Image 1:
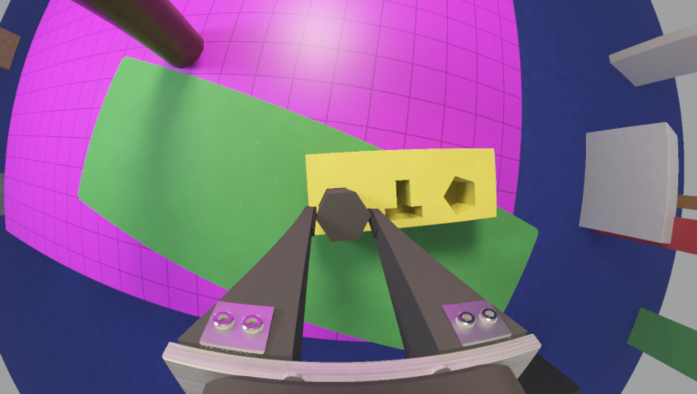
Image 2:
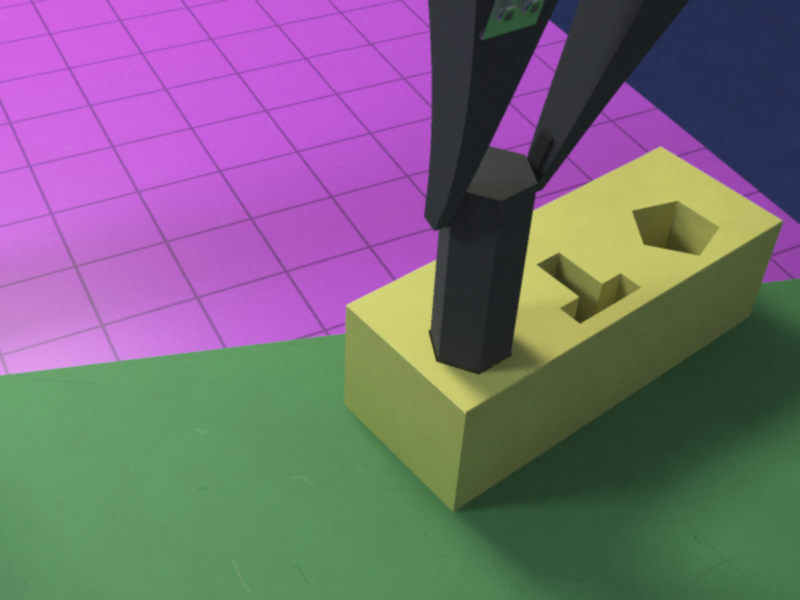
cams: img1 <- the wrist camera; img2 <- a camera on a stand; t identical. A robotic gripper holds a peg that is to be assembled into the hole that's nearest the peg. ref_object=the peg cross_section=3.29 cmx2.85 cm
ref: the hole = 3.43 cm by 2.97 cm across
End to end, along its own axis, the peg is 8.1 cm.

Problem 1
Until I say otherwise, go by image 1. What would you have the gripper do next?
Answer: It's lined up and straight, so push it straight in.

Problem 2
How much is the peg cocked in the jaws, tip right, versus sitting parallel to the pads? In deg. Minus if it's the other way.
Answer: 0

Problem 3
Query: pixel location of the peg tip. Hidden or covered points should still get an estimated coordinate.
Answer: [337, 204]

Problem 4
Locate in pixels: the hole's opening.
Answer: [337, 204]

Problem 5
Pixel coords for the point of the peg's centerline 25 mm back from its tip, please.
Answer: [338, 207]

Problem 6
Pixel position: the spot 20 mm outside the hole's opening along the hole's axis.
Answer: [338, 206]

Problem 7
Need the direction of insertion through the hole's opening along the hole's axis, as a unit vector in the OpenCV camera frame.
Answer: [-0.09, -0.06, 0.99]

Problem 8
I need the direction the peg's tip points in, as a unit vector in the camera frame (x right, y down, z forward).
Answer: [-0.08, -0.06, 0.99]

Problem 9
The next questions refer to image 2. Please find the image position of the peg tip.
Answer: [470, 342]

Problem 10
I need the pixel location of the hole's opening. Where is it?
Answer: [469, 342]

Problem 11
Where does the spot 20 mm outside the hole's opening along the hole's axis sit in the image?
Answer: [474, 305]

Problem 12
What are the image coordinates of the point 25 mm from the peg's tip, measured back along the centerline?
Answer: [475, 294]

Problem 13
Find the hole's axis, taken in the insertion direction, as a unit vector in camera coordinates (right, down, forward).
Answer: [-0.04, 0.74, 0.68]

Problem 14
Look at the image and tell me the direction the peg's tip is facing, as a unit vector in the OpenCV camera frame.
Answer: [-0.04, 0.73, 0.68]

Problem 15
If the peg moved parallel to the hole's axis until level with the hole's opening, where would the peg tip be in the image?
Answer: [470, 342]

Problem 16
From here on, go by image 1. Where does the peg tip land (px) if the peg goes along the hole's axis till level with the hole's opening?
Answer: [337, 204]
